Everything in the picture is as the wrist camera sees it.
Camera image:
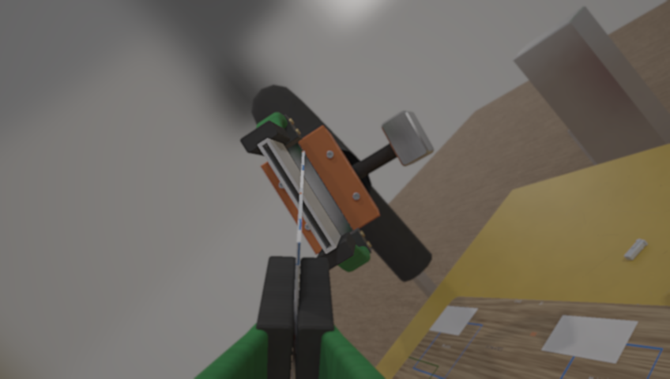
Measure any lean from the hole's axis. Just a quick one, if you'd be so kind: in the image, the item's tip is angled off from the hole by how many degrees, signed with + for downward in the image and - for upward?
-16.7°
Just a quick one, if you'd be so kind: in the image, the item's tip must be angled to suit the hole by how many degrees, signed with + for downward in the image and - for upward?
+16.7°
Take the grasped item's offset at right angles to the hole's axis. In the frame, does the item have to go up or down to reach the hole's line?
It has to go up in the frame.
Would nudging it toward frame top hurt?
No
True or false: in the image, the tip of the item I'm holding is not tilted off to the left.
False
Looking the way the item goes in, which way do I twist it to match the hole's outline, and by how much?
Counterclockwise, 36.0°
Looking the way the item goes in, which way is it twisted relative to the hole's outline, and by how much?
Clockwise, 36.0°
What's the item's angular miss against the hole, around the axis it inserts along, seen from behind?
36.0 degrees clockwise
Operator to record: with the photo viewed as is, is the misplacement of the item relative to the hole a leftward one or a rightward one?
Rightward
